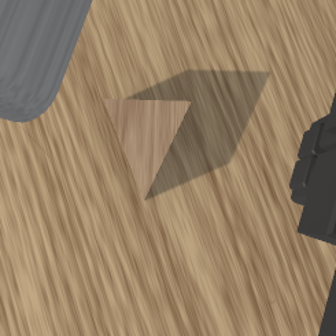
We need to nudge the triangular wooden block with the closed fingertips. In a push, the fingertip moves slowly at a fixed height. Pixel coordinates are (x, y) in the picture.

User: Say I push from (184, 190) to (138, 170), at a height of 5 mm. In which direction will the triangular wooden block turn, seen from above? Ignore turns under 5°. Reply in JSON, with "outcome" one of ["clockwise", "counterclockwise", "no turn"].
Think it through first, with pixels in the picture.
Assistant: In the picture, it goes mostly left.
The center of mass is at (146, 135).
The push's line passes below the center of mass.
Pushing left, below the center of mass, turns it clockwise.
Answer: {"outcome": "clockwise"}
